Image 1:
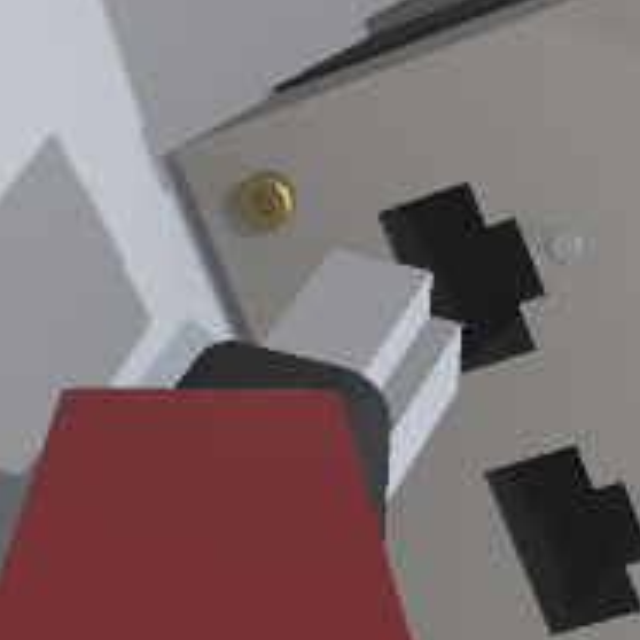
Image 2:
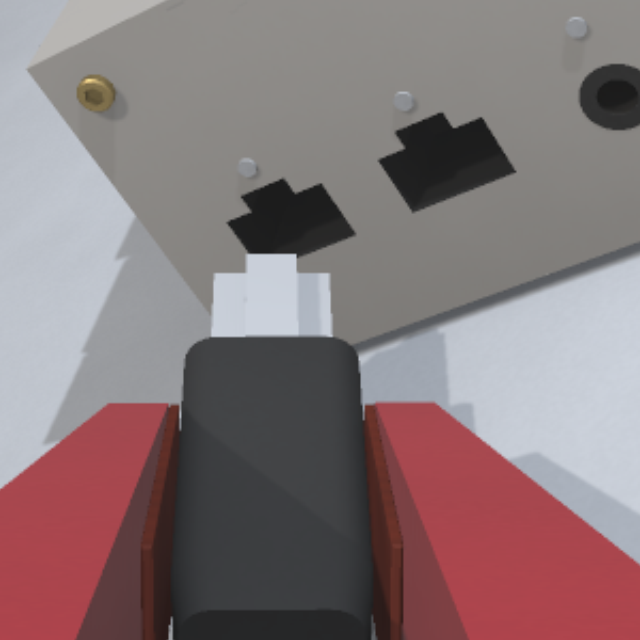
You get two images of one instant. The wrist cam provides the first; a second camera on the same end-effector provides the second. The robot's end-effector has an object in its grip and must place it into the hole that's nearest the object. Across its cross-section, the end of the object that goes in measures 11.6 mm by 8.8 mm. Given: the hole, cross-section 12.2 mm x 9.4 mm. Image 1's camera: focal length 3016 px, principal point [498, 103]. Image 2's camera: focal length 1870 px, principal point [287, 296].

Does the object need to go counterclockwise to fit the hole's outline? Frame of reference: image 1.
Yes

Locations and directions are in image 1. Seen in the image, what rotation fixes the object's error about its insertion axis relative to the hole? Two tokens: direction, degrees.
anticlockwise 32

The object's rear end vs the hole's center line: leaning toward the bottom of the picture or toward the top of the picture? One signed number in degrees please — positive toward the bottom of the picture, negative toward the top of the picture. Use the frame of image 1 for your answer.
13
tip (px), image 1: [379, 334]
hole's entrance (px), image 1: [456, 281]
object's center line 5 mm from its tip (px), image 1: [351, 375]
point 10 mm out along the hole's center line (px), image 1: [398, 325]
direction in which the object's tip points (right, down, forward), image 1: [0.31, -0.45, 0.84]
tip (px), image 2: [271, 298]
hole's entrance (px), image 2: [291, 228]
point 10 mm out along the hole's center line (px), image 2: [270, 284]
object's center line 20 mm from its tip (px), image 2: [271, 418]
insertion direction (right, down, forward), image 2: [0.21, -0.60, 0.77]
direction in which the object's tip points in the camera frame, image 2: [-0.01, -0.56, 0.83]
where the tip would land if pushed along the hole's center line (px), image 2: [294, 234]
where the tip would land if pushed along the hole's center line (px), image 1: [446, 284]

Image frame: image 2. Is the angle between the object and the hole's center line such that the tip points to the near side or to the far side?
far side

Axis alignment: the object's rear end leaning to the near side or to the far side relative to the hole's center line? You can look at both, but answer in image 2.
near side
